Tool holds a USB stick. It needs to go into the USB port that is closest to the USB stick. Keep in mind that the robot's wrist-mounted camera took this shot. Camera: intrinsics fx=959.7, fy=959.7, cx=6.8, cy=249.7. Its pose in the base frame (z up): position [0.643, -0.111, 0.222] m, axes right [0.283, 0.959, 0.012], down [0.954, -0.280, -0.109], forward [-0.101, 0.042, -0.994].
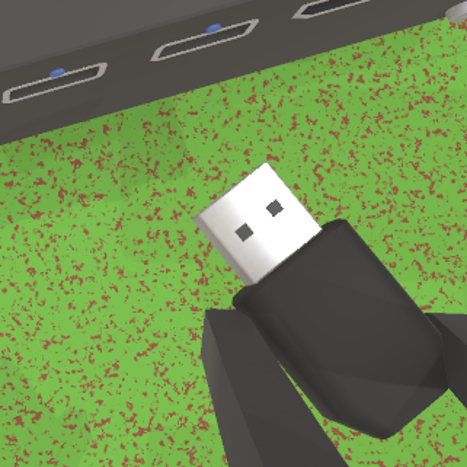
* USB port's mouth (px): [204, 40]
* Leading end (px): [228, 189]
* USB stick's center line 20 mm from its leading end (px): [322, 305]
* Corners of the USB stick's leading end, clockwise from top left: [190, 219], [257, 166], [266, 159], [197, 214]
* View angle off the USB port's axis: 76 degrees
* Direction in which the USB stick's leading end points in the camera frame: [-0.62, -0.78, 0.08]
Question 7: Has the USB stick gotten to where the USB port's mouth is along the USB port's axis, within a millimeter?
No
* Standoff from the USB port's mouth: 20 mm
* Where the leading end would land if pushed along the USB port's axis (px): [183, 50]
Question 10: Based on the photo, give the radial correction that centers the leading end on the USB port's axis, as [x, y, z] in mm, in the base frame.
[0.0, 2.6, 1.8]
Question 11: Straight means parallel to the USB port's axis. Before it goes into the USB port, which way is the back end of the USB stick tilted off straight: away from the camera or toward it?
The back end is tilted 7° away from the camera.
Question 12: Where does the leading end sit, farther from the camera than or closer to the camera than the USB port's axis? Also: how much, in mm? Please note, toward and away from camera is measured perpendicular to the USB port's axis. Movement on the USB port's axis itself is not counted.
1 mm farther
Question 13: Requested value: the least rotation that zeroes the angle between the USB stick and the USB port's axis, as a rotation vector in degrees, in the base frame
[0, 0, -22]
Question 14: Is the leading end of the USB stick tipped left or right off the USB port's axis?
Left
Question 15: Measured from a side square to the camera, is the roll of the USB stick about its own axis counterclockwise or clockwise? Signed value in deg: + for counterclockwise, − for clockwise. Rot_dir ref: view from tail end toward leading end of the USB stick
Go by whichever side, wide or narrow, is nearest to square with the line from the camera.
-17
